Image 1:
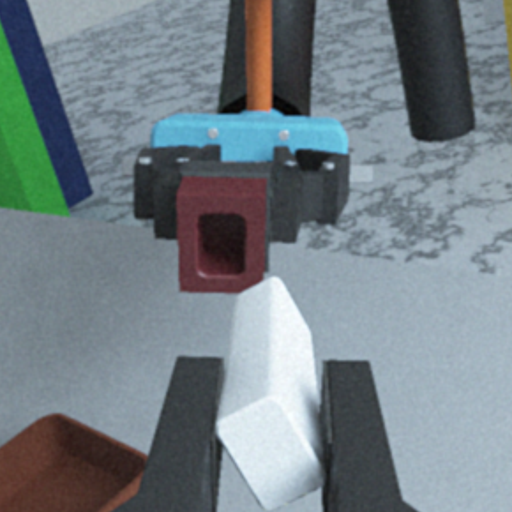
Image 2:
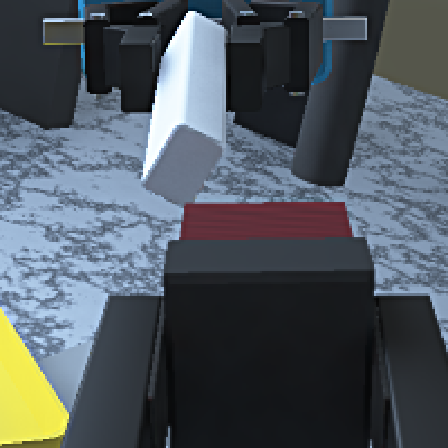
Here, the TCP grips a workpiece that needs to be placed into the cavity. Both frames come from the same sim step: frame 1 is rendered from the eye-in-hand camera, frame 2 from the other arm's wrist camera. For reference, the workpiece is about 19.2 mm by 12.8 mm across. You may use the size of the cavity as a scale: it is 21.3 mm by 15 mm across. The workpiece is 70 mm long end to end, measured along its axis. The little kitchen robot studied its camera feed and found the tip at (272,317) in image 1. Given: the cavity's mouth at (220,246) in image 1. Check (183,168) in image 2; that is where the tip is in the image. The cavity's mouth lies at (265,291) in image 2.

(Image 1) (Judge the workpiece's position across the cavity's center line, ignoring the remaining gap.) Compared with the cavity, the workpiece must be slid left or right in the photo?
Left
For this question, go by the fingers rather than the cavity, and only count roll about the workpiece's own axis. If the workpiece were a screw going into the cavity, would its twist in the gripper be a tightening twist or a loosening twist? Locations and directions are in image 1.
It would be a loosening twist of 30.0 degrees.
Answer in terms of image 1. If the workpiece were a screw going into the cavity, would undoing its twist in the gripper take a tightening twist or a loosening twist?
It would take a tightening twist of 30.0 degrees.
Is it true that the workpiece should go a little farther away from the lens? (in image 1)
Yes
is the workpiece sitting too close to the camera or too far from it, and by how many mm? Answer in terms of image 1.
too close to the camera, 5.7 mm
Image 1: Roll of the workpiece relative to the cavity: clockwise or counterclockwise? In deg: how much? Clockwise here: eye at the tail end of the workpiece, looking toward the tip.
30.0° counterclockwise
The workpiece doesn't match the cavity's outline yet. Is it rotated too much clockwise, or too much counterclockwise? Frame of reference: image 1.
It's rotated too much counterclockwise.
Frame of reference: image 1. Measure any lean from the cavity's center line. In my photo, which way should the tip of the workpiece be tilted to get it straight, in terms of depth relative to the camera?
Toward the camera
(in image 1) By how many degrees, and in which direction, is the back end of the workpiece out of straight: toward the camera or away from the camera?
9.7°, toward the camera
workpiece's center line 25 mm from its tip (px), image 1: (272,354)
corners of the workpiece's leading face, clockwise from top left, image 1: (236,298), (276,277), (309,335), (270,356)
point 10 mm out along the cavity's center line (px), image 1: (218,259)
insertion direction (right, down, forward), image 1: [0.00, -0.37, 0.93]
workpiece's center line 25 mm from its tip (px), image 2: (187,117)
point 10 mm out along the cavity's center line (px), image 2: (264,266)
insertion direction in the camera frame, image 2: [0.03, 0.31, -0.95]
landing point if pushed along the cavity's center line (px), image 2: (166,270)
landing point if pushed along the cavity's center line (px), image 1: (275,235)
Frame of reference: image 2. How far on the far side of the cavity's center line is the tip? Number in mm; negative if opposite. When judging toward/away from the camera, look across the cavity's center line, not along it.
-3.0
